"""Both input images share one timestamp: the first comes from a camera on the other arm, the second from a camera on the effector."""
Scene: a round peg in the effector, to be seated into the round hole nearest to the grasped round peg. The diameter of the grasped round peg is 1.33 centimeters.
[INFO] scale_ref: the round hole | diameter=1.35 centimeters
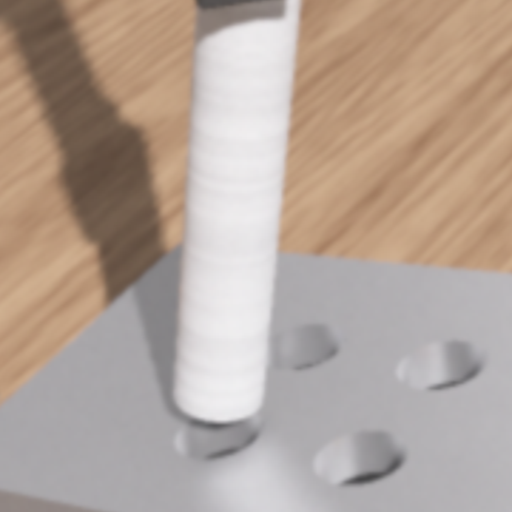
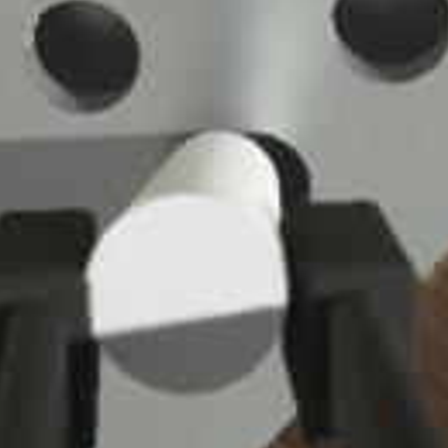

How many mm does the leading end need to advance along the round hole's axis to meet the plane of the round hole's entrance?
4.2 mm
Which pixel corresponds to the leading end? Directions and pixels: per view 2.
(218, 190)
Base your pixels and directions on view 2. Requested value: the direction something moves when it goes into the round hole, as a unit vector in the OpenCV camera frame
[0.13, -0.33, 0.93]
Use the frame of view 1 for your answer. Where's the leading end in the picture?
(217, 396)
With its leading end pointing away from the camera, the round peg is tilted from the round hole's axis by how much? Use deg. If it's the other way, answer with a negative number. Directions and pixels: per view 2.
16
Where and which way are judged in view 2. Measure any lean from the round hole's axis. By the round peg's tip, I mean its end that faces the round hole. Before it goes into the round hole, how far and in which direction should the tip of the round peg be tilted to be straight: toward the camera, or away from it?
16° toward the camera
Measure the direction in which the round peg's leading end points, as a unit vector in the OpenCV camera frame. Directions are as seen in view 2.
[0.09, -0.07, 0.99]
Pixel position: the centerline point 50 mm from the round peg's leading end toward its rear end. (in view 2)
(203, 239)
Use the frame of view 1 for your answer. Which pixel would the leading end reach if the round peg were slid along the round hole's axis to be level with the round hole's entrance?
(223, 419)
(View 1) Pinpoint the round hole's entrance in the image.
(218, 433)
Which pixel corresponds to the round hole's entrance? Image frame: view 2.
(252, 187)
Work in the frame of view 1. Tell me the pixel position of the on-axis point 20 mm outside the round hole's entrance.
(189, 316)
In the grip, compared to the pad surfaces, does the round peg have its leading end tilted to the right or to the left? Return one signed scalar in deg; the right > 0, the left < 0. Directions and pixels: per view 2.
4
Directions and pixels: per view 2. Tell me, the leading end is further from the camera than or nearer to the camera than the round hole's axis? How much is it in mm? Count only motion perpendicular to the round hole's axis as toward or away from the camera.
Nearer, 0.5 mm
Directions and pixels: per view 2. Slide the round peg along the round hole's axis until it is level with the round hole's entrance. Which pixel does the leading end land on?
(221, 178)
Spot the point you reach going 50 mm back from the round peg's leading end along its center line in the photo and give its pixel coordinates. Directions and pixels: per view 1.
(242, 67)
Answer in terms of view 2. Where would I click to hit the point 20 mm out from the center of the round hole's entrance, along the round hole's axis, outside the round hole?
(241, 253)
